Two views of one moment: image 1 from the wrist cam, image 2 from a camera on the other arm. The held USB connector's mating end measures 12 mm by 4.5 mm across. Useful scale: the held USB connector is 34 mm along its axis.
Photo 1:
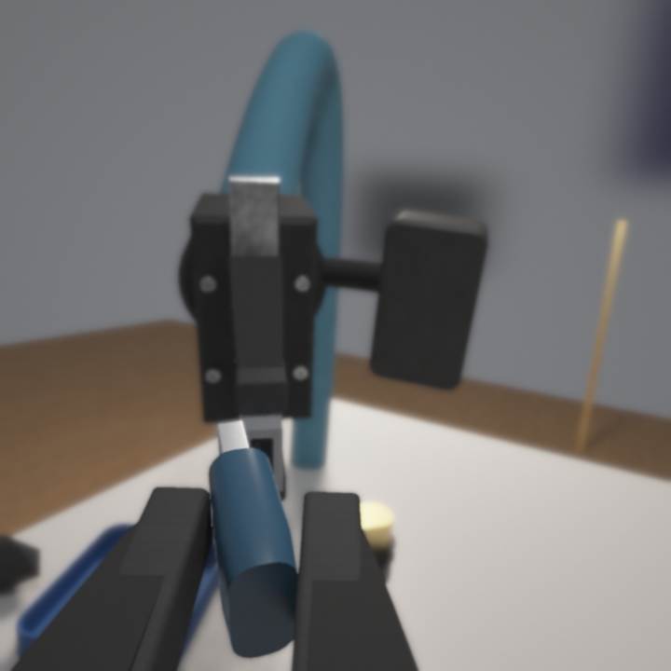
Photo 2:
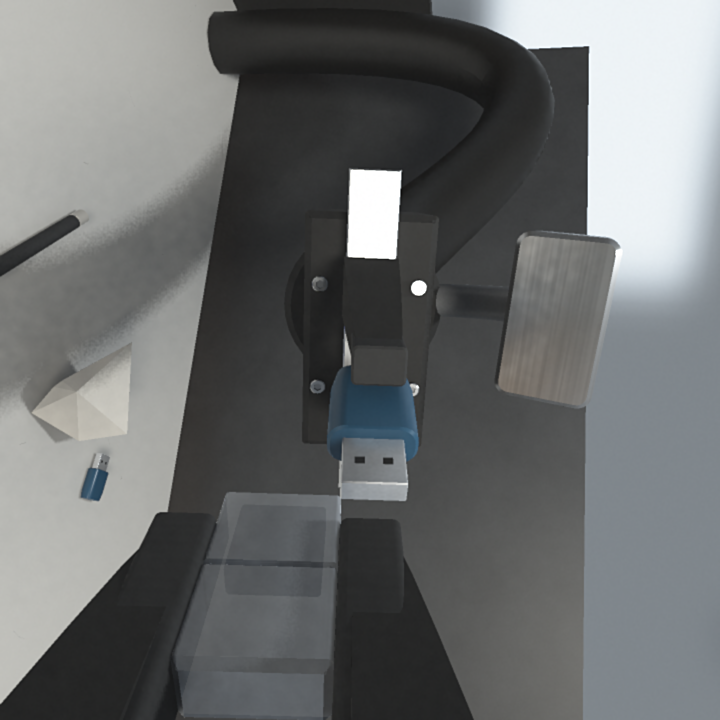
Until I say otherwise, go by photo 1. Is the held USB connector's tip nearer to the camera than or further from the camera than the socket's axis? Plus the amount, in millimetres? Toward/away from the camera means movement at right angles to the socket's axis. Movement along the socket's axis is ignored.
nearer, 14.0 mm
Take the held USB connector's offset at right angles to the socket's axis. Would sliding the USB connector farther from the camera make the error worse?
No
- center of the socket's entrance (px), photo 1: (261, 462)
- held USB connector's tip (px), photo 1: (230, 449)
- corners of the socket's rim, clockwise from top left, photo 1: (249, 438), (273, 437), (273, 484), (250, 486)
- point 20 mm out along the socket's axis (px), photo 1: (264, 529)
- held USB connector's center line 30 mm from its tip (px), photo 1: (258, 584)
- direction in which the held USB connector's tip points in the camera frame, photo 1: [-0.30, -0.39, 0.87]
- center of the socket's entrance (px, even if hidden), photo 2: (284, 519)
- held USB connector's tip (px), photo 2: (373, 492)
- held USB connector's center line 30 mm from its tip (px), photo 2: (371, 392)
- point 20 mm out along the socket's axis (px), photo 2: (297, 444)
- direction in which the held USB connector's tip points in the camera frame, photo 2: [0.00, 0.55, -0.84]
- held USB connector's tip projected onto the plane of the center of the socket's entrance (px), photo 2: (376, 551)
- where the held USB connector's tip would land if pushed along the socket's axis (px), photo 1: (232, 407)
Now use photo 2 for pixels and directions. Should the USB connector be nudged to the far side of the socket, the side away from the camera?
No
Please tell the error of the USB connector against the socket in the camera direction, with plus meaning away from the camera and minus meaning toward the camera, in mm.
+5.4 mm
